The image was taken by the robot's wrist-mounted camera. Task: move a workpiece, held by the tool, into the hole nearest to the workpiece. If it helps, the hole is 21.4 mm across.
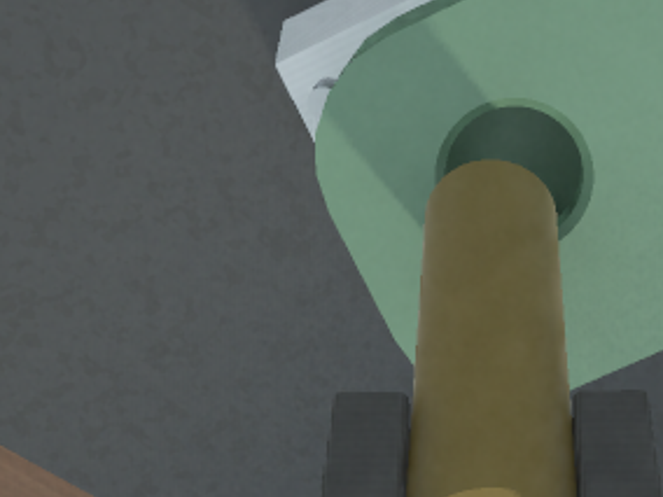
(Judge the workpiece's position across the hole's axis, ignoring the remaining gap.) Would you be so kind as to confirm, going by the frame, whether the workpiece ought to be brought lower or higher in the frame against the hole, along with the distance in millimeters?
Higher, 6 mm
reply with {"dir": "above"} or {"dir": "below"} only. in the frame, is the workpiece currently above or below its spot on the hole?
{"dir": "below"}
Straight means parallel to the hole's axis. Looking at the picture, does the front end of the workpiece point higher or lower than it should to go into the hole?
higher
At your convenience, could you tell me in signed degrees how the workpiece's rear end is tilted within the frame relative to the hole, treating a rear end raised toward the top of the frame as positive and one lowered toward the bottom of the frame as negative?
-15°
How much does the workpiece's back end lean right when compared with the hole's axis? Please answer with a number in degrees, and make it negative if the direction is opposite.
0
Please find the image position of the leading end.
(490, 219)
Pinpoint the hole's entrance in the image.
(514, 177)
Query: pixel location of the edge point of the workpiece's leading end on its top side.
(490, 159)
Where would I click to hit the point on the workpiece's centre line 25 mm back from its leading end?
(491, 306)
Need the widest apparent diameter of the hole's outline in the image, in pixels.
139
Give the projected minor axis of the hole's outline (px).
137
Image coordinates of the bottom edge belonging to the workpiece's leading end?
(490, 275)
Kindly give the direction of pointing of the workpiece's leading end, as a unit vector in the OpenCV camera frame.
[0.00, -0.60, 0.80]
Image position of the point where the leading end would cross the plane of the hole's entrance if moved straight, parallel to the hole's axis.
(490, 214)
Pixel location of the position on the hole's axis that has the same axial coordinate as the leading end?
(514, 181)
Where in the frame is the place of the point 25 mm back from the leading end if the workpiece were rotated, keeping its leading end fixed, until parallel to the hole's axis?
(490, 262)
